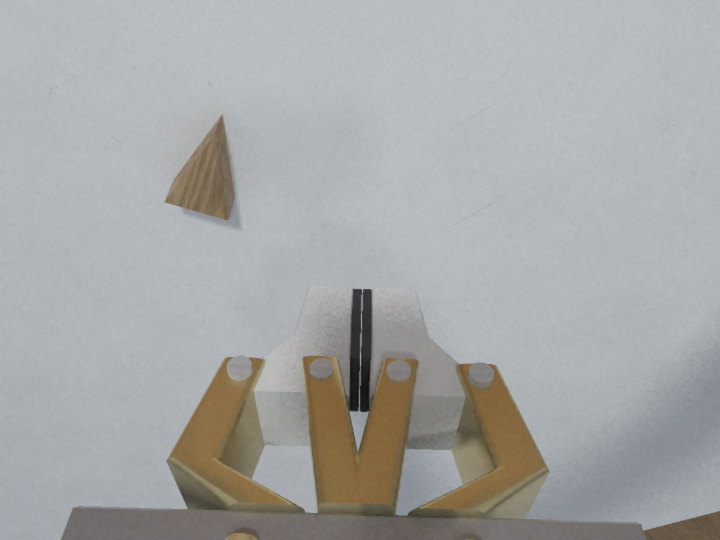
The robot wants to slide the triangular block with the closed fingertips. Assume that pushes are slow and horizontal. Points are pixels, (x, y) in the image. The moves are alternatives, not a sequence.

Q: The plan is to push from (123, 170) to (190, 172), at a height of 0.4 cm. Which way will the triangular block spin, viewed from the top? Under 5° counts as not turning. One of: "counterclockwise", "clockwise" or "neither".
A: counterclockwise

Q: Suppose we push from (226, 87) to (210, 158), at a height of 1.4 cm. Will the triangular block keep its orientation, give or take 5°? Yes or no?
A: Yes

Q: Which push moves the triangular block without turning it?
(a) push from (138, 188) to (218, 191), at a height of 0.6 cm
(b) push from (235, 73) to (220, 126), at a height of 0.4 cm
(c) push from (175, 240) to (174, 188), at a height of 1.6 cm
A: (b)
